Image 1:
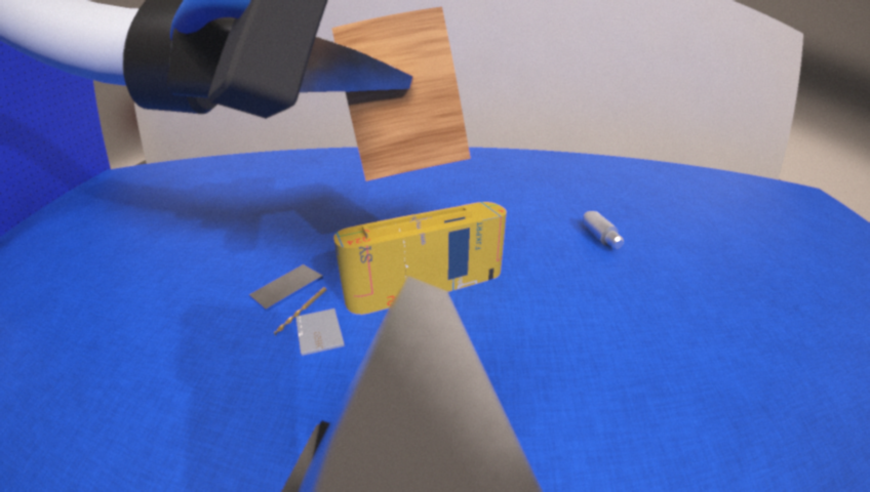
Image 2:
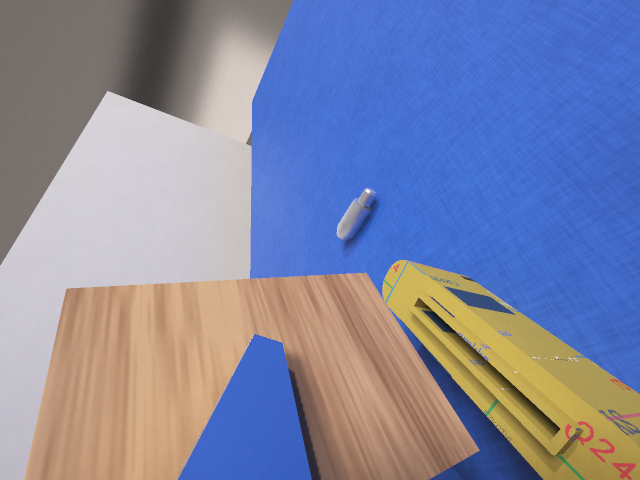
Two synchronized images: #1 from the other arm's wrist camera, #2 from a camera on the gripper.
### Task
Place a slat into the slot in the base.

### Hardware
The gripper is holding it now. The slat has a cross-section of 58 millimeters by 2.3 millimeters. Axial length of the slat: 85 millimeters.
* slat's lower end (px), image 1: (418, 169)
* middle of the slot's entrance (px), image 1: (418, 217)
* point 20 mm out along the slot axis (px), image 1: (417, 185)
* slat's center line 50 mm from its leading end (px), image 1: (399, 78)
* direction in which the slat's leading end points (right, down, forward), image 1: [0.18, 0.90, 0.39]
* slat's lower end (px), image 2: (409, 345)
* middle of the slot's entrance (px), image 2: (469, 352)
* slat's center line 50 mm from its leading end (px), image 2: (248, 382)
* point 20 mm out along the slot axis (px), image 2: (430, 349)
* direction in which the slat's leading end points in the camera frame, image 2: [0.86, 0.01, 0.51]
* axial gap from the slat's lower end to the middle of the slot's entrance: 29 mm
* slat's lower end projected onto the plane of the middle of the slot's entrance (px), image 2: (470, 350)
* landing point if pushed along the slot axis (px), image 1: (419, 218)
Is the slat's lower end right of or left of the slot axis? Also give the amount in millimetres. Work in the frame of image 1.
0 mm
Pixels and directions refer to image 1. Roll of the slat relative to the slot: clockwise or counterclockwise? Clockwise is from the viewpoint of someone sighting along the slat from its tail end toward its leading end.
clockwise
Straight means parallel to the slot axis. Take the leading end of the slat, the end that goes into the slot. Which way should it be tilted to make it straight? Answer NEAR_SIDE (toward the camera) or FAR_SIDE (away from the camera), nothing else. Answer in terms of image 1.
FAR_SIDE
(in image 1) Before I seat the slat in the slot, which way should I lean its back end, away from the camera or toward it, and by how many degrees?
Toward the camera, by 7 degrees.
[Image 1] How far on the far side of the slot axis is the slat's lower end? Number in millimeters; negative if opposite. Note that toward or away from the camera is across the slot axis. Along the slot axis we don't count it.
-1
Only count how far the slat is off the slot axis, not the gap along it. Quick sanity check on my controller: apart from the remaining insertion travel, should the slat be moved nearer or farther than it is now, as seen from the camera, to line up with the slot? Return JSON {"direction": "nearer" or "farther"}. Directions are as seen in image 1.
{"direction": "farther"}
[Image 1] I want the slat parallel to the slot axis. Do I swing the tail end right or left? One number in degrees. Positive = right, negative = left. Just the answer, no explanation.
10
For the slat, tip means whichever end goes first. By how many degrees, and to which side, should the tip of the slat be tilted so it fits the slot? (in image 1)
10° to the left
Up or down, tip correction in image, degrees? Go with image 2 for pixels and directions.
Down 12°
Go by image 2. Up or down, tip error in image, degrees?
Up 12°
